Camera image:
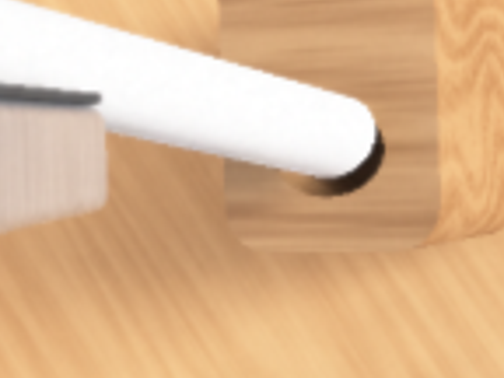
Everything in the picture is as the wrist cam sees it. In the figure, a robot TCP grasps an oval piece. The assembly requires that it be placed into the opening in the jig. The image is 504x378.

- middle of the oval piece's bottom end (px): (331, 137)
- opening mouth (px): (327, 150)
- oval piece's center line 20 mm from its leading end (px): (152, 91)
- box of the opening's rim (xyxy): [271, 103, 384, 196]
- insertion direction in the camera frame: [0.31, -0.03, 0.95]
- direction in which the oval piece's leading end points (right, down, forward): [0.61, 0.13, 0.78]
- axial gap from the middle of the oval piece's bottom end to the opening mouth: 3.5 mm
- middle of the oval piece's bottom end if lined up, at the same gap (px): (311, 149)
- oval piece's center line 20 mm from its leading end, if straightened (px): (221, 132)
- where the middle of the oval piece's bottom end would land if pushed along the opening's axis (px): (347, 137)
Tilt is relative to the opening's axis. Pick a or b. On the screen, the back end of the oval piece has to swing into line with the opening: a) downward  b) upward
a
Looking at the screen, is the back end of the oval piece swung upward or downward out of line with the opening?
upward
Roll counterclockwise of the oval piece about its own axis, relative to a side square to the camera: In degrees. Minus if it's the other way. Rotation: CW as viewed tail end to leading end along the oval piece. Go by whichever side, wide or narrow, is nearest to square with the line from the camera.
14
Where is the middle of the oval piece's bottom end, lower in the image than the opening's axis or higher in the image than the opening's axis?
higher
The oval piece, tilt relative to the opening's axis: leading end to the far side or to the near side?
near side
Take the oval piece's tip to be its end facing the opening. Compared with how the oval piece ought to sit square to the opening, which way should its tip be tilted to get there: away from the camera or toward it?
Away from the camera
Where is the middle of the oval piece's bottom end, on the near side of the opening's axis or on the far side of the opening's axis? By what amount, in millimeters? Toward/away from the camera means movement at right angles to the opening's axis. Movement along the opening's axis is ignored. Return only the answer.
2.0 mm to the near side
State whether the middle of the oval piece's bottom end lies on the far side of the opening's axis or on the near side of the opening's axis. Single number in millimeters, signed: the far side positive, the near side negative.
-2.0
